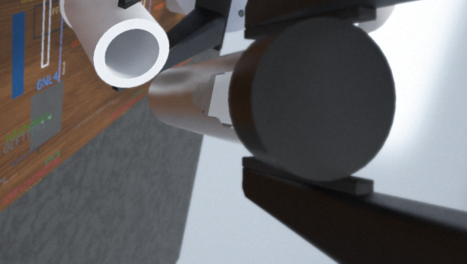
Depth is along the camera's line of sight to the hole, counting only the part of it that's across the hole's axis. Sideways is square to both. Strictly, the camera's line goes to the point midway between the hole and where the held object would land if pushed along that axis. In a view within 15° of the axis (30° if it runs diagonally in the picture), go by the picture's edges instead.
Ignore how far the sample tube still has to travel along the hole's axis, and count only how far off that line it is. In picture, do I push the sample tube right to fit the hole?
No
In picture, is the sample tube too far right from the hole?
Yes
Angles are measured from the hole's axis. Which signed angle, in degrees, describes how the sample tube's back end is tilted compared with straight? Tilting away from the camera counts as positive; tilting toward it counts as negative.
-35°
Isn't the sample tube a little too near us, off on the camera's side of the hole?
No
